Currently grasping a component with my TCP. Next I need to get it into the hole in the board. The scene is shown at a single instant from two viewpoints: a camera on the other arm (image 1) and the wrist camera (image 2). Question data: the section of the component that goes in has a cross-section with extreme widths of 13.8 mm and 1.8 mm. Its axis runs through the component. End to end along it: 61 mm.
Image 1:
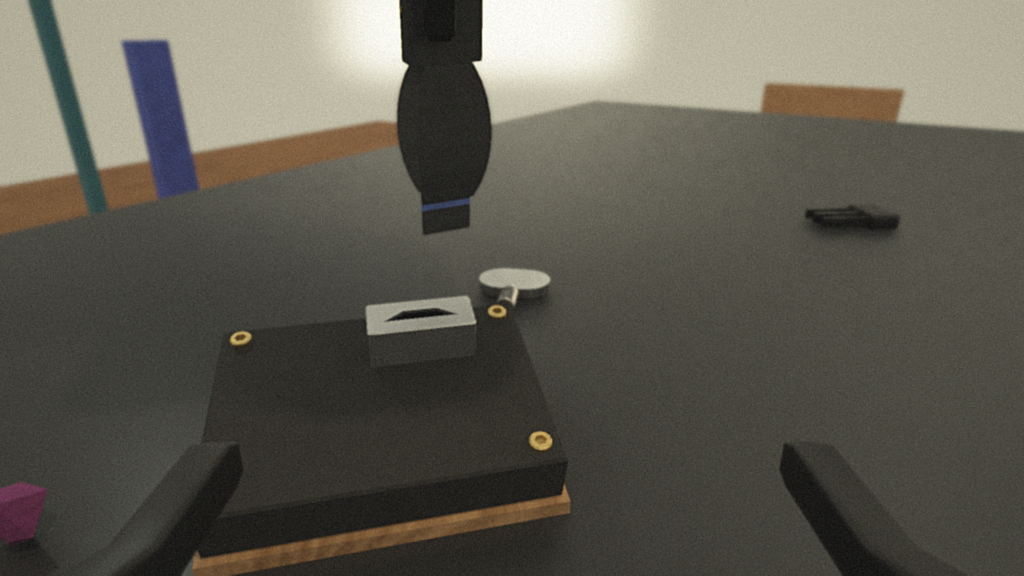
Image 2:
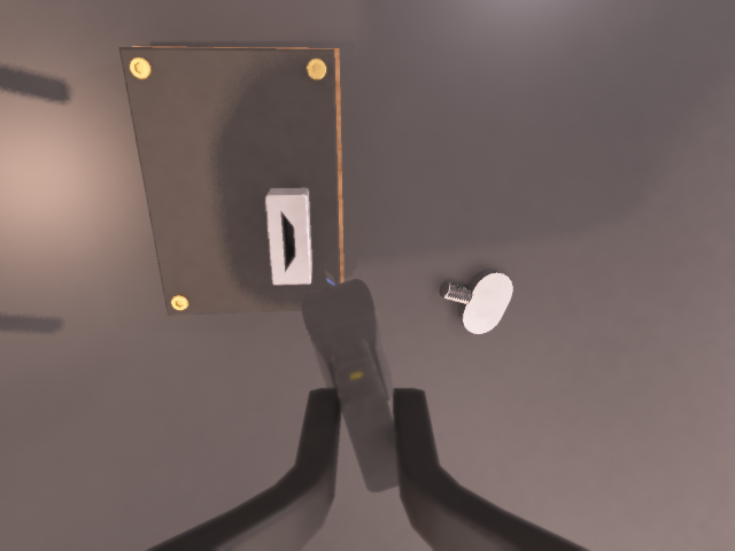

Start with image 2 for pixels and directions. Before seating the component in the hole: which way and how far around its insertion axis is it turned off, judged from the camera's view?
counterclockwise 13°

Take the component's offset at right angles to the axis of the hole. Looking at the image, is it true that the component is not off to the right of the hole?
No

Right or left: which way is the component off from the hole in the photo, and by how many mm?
Right, 14 mm

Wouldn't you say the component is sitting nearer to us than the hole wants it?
No

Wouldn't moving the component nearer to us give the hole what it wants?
Yes

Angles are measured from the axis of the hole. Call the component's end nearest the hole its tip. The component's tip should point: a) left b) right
b

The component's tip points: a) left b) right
a
